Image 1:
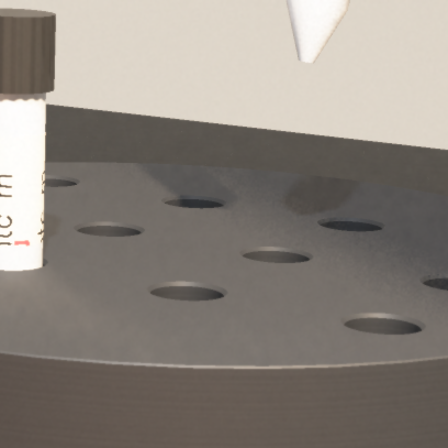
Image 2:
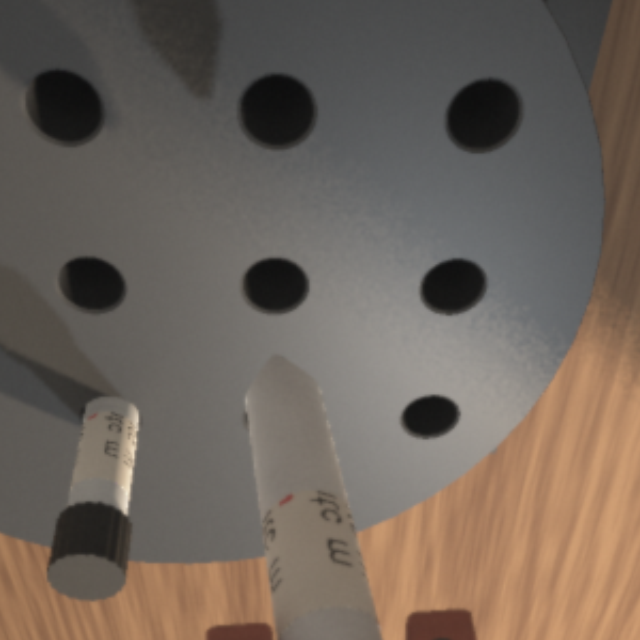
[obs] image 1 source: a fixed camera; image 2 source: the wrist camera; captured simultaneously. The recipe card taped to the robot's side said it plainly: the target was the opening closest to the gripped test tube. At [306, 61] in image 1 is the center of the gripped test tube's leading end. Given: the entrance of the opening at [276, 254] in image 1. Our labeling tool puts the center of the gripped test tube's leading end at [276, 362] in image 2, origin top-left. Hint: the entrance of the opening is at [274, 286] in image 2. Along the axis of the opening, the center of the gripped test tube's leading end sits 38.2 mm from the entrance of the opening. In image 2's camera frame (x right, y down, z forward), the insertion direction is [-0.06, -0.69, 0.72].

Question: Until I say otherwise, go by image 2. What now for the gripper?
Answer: Tilt the gripped test tube's rear end 5 deg left and 7 deg to the far side, pivoting on its tip. Move the gripped test tube 10 mm to the far side. Then push it straight in.
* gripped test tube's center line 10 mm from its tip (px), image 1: [315, 12]
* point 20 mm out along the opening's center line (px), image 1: [282, 157]
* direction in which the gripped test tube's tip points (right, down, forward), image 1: [-0.17, 0.96, 0.23]
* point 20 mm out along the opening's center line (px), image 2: [276, 344]
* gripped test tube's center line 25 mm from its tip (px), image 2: [292, 448]
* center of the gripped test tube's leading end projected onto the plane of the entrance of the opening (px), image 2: [272, 245]
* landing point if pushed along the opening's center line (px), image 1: [294, 245]
